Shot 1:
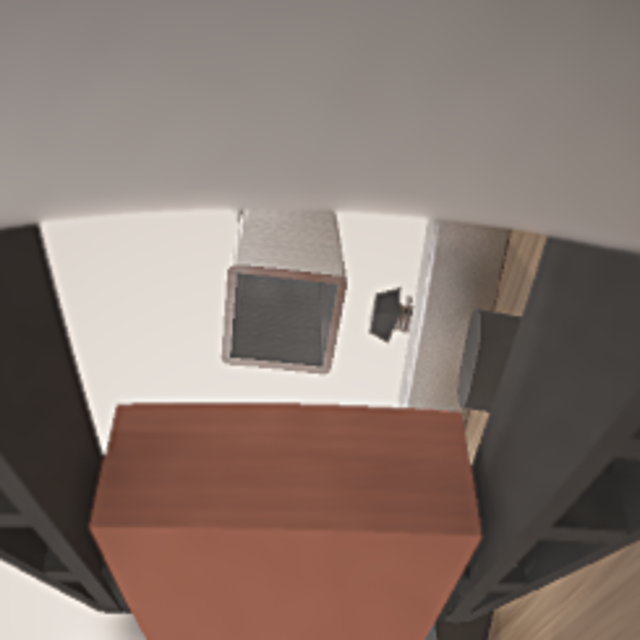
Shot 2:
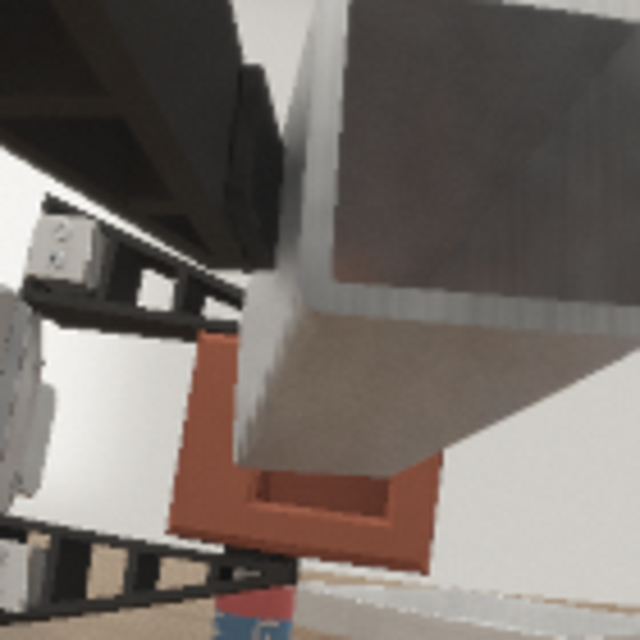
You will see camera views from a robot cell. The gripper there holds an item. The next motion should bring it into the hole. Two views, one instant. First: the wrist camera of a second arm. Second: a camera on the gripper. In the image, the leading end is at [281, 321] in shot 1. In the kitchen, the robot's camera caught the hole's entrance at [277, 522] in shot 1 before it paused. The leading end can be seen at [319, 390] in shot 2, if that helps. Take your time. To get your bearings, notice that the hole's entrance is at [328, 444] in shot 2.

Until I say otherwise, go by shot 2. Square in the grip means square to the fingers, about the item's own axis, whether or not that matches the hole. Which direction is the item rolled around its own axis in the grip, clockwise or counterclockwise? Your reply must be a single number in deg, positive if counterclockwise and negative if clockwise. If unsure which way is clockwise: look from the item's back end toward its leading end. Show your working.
Across its leading end, its midline runs from [236, 384] to [401, 396]
Square in the fingers, that would run from [236, 384] to [401, 396]
So it's rolled about 0°
Final answer: 0

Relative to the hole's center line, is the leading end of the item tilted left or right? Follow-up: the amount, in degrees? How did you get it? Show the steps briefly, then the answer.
Leading end at [319, 390]
50 mm back along its center line: [361, 331]
If it were straight, that would be at [277, 318]
The difference has a component of 83.0 px right
At about 7.22 px/mm, that's 83.0 / 7.22 = 11.5 mm
Its back end leans asin(11.5 / 50) = 13° that way, so its leading end points left
Final answer: Left, 13°

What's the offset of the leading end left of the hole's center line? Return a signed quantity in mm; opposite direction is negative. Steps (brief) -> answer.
Leading end at [319, 390], hole at [328, 444]
Gap along the axis ≈ 65.1 mm
Pushed straight in, it lands at [351, 444]
Its miss has a component of 23.4 px right
Scale that way ≈ 4.21 px/mm
Offset = 23.4 / 4.21 = 5.6 mm
Final answer: -5.6

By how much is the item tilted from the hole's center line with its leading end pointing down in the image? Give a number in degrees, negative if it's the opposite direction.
-2

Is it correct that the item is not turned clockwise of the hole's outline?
Yes

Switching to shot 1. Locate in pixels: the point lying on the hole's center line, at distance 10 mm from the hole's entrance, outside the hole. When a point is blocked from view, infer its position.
[278, 479]

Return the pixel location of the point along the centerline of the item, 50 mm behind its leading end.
[285, 254]

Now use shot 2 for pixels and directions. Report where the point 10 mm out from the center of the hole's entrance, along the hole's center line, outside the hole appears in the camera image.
[323, 437]

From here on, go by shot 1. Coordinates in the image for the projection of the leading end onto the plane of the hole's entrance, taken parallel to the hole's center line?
[273, 536]
